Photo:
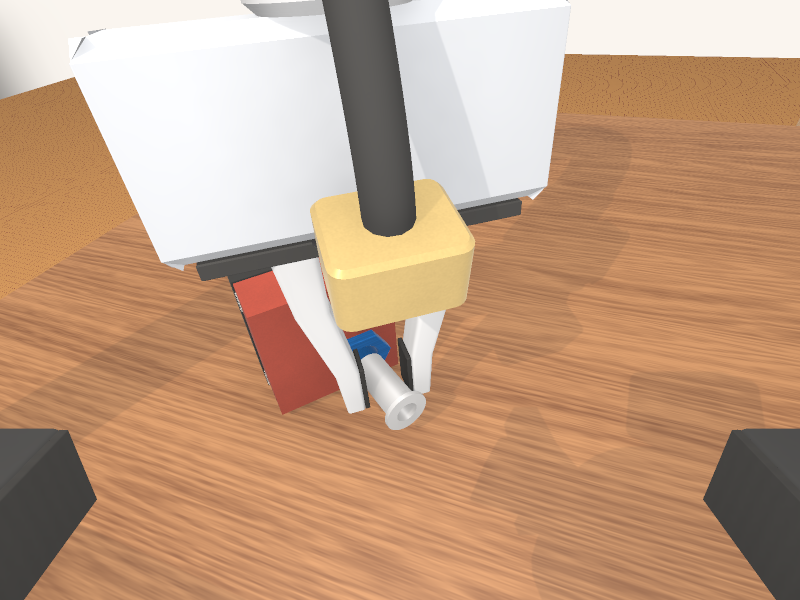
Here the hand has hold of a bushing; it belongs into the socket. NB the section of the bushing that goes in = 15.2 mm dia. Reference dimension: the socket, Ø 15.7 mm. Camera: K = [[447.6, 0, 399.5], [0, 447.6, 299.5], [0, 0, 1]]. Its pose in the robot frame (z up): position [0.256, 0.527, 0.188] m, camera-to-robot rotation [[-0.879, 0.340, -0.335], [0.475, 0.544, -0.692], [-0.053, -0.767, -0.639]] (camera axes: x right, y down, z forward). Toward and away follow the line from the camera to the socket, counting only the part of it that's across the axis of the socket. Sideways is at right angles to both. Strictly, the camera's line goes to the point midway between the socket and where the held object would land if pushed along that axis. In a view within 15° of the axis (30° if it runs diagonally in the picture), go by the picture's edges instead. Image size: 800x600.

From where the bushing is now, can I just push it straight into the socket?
No. Tilt the bushing's tail end 5° to the left, pivoting on its tip. Then push it straight in.
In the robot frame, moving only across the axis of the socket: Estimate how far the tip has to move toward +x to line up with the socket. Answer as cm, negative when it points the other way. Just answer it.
0.00
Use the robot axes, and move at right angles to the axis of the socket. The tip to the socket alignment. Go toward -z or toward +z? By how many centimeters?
0.00 cm
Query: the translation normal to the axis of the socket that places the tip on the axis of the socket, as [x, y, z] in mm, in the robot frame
[0.0, 0.0, 0.0]
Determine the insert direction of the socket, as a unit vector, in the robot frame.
[0.00, -1.00, 0.00]
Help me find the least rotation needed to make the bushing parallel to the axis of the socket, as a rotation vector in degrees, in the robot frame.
[0, 0, -5]
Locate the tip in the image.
[368, 366]
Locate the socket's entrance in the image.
[364, 359]
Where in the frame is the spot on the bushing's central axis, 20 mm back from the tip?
[390, 392]
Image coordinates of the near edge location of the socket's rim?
[358, 350]
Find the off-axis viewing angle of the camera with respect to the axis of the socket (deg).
49
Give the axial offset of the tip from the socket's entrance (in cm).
0.50
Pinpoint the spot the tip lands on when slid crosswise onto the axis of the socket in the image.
[368, 366]
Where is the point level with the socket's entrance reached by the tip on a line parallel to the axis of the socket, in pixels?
[364, 359]
